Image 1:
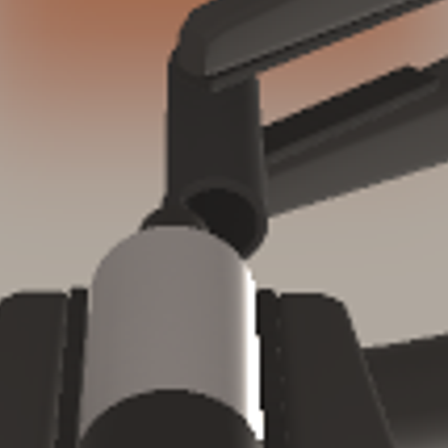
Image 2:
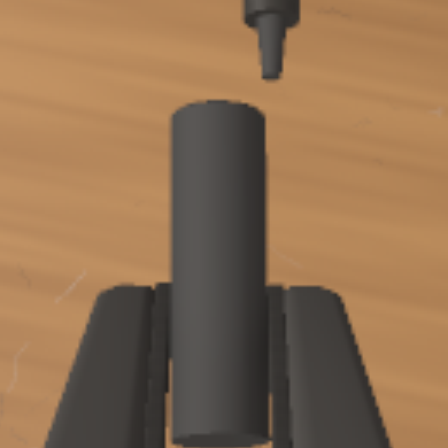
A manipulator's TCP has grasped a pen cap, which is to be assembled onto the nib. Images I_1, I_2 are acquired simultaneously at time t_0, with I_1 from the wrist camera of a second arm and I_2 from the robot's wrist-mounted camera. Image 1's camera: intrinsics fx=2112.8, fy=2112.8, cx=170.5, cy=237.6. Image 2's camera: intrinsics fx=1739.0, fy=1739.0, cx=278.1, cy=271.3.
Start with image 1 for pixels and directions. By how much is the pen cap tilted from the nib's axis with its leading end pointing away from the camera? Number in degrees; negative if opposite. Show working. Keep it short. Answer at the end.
Leading end at (216,225)
20 mm back along its center line: (213,125)
If it were straight, that would be at (213,127)
The difference has a component of 2.2 px toward the camera
At about 9.04 px/mm, that's 2.2 / 9.04 = 0.2 mm
Its back end leans asin(0.2 / 20) = 1° that way, so its leading end points away from the camera
=> 1
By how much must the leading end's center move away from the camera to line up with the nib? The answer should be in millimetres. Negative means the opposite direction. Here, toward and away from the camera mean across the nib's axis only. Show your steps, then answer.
Image 1: leading end at (216,225), nib at (173,200)
Image 2: leading end at (218,115), nib at (271,77)
Let g be the gap along the axis, d the offset away from image 1's camera, and s the offset to the right in image 1
s ≈ 3.9 mm
In image 1 it looks -2.2 mm out along the axis: 0.47 g - 0.88 d + 0.02 s = -2.2
In image 2 it looks 3.8 mm out along the axis: 0.93 g - 0.03 d - 0.36 s = 3.8
Solving: g = 5.8 mm, d = 5.7 mm
=> -5.7
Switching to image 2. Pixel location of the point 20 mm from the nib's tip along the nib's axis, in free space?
(271,264)
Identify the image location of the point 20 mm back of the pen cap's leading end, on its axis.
(219,310)
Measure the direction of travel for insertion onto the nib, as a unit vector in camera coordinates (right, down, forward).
[0.00, -0.97, 0.26]
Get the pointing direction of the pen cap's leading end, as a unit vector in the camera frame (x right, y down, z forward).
[-0.01, -0.97, 0.26]
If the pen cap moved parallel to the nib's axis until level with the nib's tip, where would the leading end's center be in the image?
(218,61)
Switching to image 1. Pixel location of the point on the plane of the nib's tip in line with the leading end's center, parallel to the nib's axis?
(217,256)
